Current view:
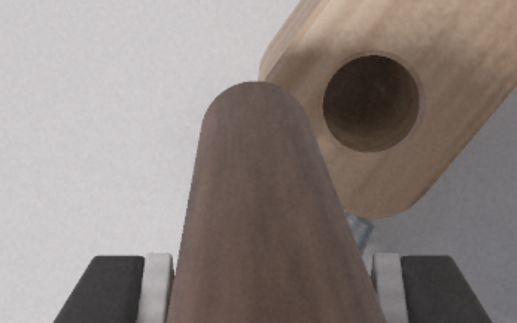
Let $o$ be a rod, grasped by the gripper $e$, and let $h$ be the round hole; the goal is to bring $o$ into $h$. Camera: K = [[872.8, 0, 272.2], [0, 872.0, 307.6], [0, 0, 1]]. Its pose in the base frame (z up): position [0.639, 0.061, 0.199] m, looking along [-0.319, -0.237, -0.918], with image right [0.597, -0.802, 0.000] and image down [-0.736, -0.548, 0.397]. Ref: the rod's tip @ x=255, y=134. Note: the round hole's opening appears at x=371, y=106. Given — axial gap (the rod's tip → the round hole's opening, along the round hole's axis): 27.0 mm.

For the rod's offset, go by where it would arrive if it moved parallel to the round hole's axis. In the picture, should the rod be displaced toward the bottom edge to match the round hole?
Yes

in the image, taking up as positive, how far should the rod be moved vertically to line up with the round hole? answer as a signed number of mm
-1.0 mm

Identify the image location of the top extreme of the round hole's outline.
x=373, y=56

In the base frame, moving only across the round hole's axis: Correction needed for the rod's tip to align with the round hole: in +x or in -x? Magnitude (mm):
+x, 10.8 mm

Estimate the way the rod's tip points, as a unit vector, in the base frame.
[-0.02, 0.03, -1.00]

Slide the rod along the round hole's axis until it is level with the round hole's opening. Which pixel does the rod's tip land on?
x=258, y=100

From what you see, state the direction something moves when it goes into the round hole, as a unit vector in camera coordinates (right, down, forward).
[0.00, -0.40, 0.92]

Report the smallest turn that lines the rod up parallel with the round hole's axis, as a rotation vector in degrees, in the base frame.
[-2, -1, 0]

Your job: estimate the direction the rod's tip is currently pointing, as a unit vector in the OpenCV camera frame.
[-0.04, -0.40, 0.92]

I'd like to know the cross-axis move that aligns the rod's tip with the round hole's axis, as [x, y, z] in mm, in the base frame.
[10.8, -16.2, 0.0]

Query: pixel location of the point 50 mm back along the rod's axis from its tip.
x=266, y=252

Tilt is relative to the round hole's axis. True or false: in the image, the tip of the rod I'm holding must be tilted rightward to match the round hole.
True

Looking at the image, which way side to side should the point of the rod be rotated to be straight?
Right

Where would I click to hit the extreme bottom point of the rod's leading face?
x=255, y=173

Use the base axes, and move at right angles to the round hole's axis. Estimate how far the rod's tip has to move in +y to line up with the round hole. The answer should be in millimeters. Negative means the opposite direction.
-16.2

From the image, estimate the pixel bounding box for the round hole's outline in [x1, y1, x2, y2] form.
[323, 56, 420, 154]
